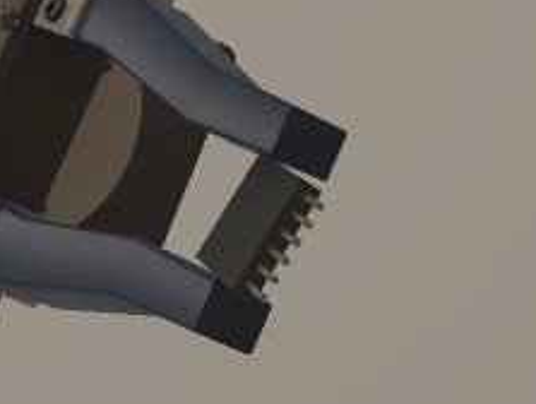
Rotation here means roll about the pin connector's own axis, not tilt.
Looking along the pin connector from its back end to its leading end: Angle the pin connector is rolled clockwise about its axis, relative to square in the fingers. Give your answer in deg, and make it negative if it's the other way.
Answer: -7
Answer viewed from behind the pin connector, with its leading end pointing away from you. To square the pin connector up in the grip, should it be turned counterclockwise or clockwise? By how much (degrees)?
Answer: Clockwise, 7 degrees
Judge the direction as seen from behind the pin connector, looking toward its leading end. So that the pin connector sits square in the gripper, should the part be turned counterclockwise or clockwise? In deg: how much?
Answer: Clockwise, 7 degrees
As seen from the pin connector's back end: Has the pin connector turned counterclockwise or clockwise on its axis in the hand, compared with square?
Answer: Counterclockwise
